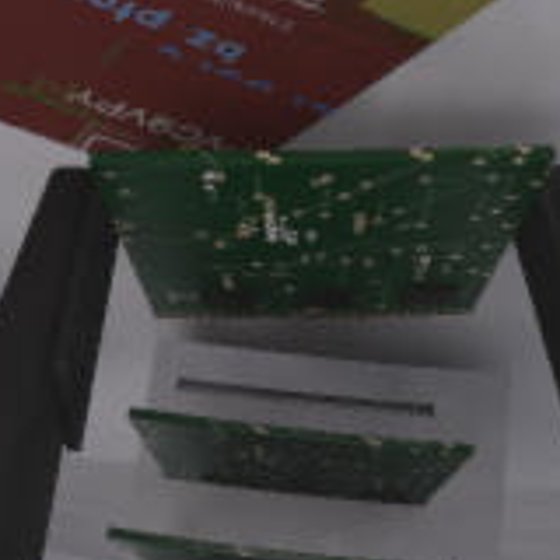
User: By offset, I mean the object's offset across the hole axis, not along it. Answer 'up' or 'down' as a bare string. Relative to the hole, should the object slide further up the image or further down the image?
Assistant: down

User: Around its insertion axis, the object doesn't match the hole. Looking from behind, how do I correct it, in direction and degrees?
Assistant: Clockwise by 7°

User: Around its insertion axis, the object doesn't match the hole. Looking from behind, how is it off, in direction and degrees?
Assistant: Counter-clockwise by 7°

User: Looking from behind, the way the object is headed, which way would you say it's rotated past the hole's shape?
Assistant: Counterclockwise.

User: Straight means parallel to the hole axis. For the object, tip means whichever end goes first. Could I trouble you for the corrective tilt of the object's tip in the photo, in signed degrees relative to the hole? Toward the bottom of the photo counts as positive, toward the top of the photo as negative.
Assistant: +2°
